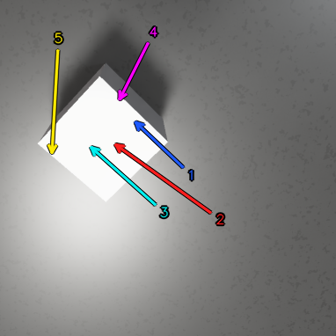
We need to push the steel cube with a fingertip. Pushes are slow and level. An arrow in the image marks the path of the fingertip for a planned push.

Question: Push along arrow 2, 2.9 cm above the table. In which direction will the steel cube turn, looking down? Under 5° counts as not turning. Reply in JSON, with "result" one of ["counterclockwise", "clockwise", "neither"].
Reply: {"result": "neither"}
